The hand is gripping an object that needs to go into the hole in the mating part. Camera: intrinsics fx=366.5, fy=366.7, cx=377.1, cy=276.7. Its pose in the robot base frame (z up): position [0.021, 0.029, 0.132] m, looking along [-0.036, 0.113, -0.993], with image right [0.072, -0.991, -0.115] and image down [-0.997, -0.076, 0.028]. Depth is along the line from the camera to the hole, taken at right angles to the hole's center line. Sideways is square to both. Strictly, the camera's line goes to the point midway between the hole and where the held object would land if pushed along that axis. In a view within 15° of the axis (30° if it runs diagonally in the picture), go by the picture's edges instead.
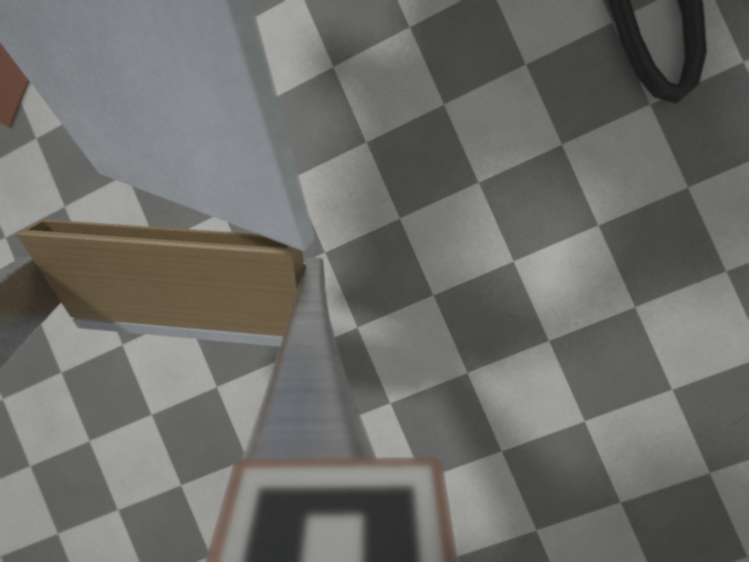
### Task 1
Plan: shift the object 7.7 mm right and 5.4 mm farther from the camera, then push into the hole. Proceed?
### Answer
No. That move goes the wrong way. Tilt the object's tail end 10.9° right and 9.6° farther from the camera, pivoting on its leading end. Turn it 22.7° counterclockwise, as seen from its tail end. Shift the object 7.7 mm left and 5.4 mm farther from the camera. Then slide it straight in.
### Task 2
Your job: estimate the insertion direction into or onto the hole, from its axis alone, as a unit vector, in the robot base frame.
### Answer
[-0.82, 0.02, -0.57]
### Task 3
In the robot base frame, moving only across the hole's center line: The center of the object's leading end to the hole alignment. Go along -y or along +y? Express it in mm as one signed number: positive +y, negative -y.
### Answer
9.4
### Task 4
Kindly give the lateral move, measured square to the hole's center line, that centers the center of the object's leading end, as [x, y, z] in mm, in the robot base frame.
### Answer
[-0.2, 9.4, 0.6]
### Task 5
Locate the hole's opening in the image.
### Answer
x=158, y=234
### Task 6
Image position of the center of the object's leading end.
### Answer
x=194, y=203
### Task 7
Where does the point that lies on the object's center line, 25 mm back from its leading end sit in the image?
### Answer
x=111, y=55
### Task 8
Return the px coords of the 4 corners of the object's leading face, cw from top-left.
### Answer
x=99, y=174, x=112, y=166, x=315, y=239, x=304, y=252
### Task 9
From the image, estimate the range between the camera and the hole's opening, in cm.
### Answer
8.5 cm
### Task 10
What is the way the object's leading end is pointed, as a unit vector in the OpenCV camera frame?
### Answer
[0.06, 0.64, 0.77]
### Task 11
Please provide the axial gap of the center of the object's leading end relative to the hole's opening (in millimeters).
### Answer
7.2 mm
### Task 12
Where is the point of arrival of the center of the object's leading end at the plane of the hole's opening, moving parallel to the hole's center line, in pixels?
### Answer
x=204, y=236
